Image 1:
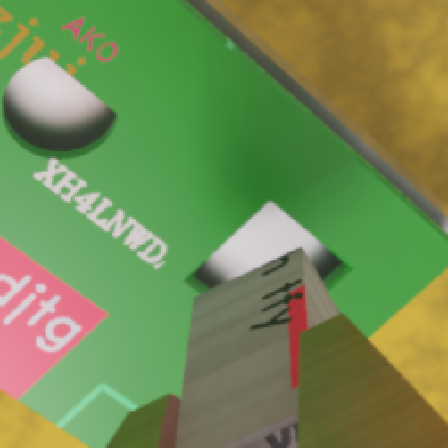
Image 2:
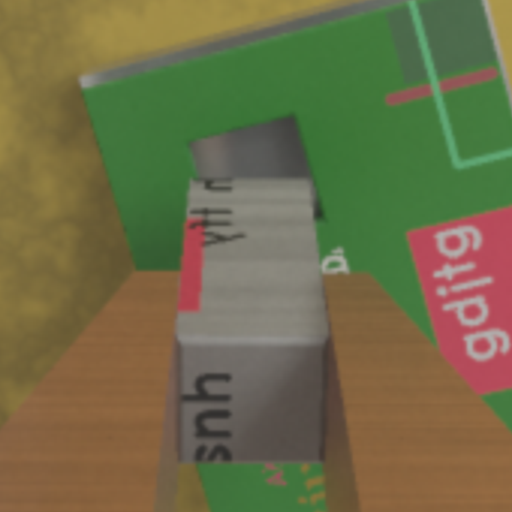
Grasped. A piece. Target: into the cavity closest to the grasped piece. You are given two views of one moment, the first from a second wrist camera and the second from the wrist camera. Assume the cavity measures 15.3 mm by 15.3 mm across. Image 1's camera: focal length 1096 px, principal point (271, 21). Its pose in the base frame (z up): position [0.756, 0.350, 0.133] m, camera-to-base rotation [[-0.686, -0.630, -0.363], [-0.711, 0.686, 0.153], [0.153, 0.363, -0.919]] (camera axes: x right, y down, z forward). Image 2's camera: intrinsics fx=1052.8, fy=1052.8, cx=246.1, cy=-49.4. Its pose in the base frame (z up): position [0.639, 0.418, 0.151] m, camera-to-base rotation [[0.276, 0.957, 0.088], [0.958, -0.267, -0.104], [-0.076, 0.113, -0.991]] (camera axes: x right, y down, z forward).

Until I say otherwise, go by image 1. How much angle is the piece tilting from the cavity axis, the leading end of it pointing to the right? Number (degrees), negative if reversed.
7

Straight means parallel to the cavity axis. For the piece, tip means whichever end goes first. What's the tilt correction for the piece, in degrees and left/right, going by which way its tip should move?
7° left

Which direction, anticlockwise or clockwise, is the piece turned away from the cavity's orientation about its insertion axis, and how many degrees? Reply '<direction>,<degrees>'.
clockwise,17

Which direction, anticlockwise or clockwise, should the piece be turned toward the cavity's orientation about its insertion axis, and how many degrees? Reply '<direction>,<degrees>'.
anticlockwise,17

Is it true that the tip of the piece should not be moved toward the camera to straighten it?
No

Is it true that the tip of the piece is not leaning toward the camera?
Yes

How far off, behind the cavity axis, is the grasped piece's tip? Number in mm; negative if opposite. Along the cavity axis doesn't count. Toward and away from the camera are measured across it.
-2.0

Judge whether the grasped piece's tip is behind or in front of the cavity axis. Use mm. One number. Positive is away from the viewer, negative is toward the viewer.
-2.0

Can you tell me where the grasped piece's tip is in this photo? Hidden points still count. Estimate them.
(275, 317)

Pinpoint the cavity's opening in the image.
(269, 274)

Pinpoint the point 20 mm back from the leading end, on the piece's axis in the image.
(277, 419)

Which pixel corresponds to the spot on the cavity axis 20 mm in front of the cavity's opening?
(295, 373)

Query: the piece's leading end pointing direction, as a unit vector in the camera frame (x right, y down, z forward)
[-0.01, -0.27, 0.96]

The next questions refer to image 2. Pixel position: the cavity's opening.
(254, 183)

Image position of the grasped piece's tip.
(249, 229)

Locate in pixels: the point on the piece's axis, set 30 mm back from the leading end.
(251, 389)

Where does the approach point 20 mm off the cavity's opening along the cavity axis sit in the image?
(243, 238)

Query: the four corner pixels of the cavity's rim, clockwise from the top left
(185, 144), (293, 116), (323, 221), (217, 248)

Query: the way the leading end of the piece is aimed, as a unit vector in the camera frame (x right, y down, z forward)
[-0.01, -0.27, 0.96]

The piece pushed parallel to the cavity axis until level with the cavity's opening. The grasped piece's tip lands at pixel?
(255, 197)

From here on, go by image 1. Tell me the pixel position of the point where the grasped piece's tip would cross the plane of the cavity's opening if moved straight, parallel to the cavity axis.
(261, 262)
